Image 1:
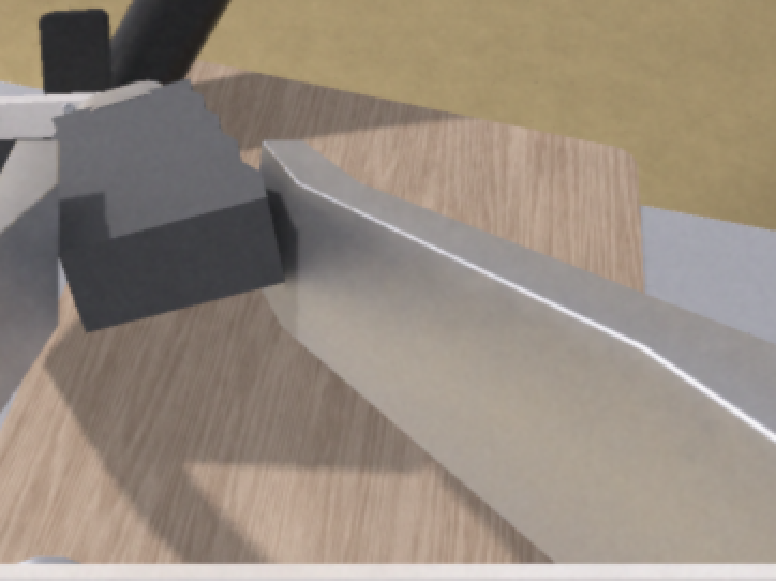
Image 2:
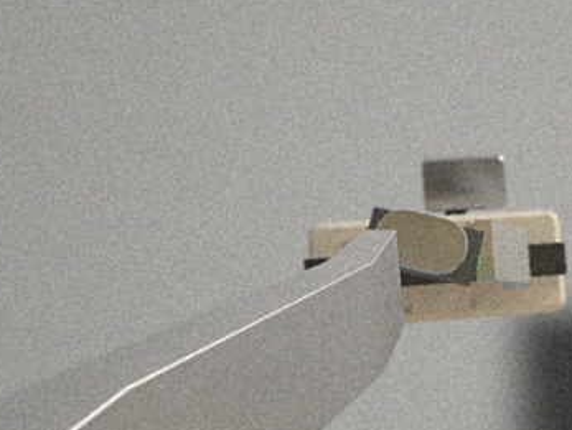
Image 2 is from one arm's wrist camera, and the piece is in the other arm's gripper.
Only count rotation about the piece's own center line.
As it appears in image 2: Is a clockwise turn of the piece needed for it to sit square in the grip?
No
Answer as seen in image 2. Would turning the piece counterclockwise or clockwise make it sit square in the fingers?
Counterclockwise
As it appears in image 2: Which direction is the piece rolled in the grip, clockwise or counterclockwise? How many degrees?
Clockwise, 17°
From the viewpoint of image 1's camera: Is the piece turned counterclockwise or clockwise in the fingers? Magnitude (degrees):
Counterclockwise, 17°
